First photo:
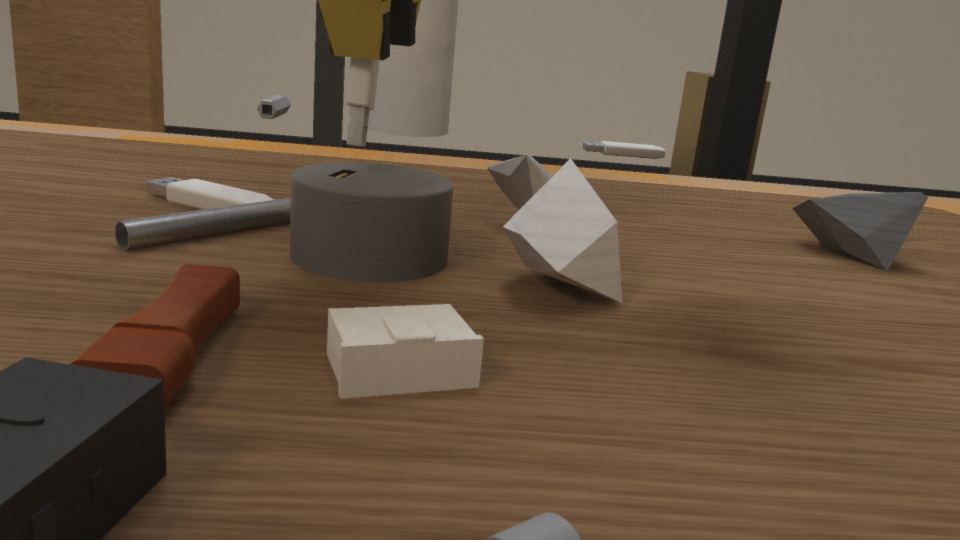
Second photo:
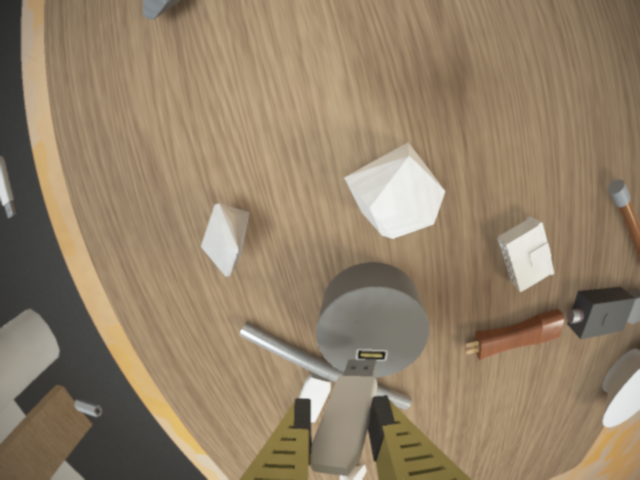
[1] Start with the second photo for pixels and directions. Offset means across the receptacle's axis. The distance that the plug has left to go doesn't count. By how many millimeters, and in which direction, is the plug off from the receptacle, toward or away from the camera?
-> 3 mm toward the camera
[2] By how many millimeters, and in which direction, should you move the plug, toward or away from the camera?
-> 3 mm away from the camera
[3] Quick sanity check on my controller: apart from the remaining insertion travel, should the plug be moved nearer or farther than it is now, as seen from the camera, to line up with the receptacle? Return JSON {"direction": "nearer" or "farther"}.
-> {"direction": "farther"}
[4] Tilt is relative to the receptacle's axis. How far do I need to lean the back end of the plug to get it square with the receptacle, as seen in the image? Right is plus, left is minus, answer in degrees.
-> 10.0°
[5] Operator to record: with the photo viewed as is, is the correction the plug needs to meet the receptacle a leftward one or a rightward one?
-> Rightward
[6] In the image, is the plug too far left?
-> Yes
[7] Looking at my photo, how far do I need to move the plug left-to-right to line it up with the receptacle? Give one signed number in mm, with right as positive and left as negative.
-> +4 mm
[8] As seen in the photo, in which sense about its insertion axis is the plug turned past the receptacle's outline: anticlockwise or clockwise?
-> anticlockwise
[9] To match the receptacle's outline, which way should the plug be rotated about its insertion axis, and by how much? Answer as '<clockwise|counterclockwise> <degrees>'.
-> clockwise 12.8
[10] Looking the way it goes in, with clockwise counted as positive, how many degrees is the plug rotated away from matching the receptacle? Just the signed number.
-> -12.8
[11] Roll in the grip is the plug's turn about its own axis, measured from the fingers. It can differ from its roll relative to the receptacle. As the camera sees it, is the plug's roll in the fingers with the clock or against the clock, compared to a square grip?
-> against the clock
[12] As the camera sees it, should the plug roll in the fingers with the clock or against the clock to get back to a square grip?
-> with the clock
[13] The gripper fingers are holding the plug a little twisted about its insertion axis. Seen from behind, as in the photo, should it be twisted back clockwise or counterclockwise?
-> Clockwise
